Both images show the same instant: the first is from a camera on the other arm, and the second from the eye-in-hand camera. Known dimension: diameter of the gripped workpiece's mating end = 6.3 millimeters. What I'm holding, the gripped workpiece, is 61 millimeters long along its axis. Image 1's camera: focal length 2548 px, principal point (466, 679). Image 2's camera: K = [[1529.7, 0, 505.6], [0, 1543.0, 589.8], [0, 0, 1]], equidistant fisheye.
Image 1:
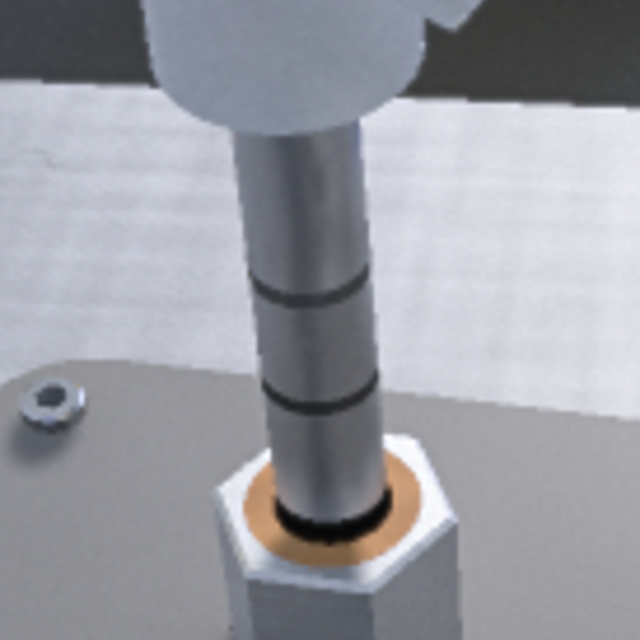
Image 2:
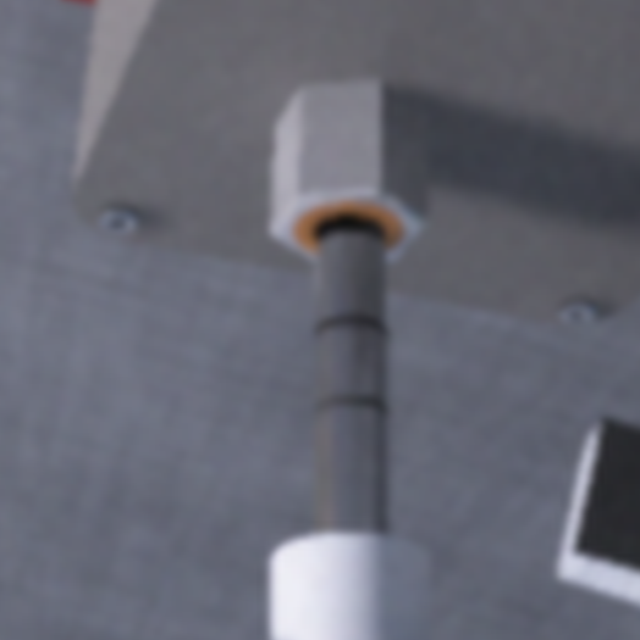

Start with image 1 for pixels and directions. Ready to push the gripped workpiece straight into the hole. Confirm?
Yes. It's lined up and straight, so slide it straight in.
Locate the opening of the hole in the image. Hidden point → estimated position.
(333, 502)
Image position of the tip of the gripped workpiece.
(332, 491)
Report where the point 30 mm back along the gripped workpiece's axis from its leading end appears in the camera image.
(287, 49)
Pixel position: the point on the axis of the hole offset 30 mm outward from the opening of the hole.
(289, 63)
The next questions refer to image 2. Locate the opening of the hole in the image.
(348, 231)
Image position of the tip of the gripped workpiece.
(351, 242)
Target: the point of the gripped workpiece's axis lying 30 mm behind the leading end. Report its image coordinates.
(351, 560)
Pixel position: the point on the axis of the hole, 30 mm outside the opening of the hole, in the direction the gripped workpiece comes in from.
(346, 548)
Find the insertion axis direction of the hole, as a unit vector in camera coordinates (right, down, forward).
[-0.03, -0.95, 0.31]
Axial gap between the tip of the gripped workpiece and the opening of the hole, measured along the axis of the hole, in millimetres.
1.1 mm
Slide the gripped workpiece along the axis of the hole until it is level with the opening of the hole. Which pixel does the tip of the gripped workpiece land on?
(351, 231)
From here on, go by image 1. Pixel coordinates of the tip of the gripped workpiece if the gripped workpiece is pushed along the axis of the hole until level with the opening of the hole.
(333, 505)
